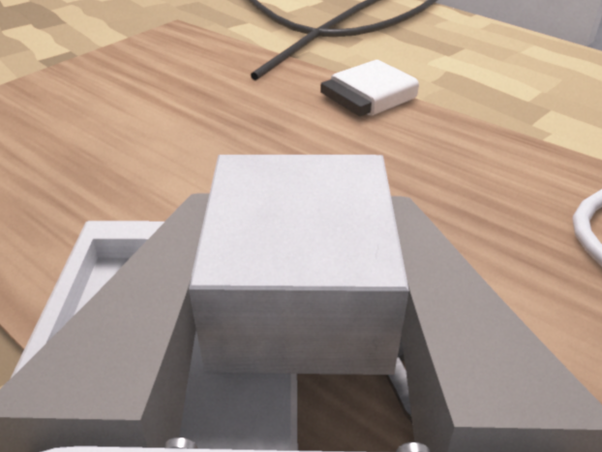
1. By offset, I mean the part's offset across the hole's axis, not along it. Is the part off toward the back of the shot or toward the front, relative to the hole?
Toward the front

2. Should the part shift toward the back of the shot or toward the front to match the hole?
Toward the back

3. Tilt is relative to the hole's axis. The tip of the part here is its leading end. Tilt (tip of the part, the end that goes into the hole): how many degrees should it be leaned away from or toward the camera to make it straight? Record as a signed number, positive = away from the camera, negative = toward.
-2°

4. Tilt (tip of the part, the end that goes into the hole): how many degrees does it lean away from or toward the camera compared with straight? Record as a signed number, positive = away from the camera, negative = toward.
2°

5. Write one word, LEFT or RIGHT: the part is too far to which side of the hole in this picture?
RIGHT

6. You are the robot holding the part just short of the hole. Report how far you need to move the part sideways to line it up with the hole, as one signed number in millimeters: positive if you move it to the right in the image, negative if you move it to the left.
-44 mm

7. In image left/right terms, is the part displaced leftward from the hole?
No
